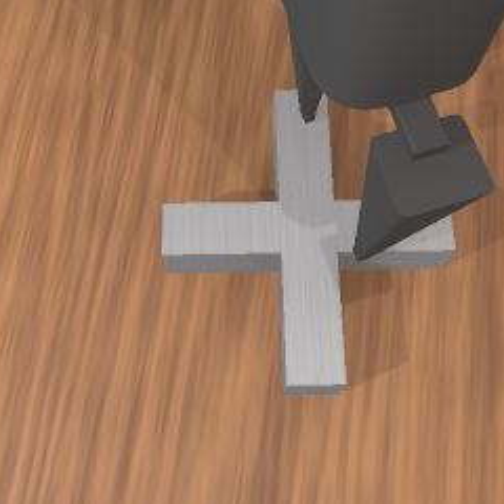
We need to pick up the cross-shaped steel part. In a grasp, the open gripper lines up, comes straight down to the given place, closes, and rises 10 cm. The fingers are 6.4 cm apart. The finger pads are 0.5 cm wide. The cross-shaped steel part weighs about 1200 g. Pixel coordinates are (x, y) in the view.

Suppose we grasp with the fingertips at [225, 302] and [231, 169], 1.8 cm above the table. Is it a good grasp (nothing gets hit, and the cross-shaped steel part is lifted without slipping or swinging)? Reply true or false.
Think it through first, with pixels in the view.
Way in: clear.
The fingers overlap it by 0.7 cm from their tips.
Width at the pads: 2.4 cm
Once gripped, the pads press on it head-on.
Weight: about 1200 g
Center of mass: [305, 237], 3.5 cm horizontally from the middle of where it's gripped
That's more twist than the pads can resist.
Answer: false
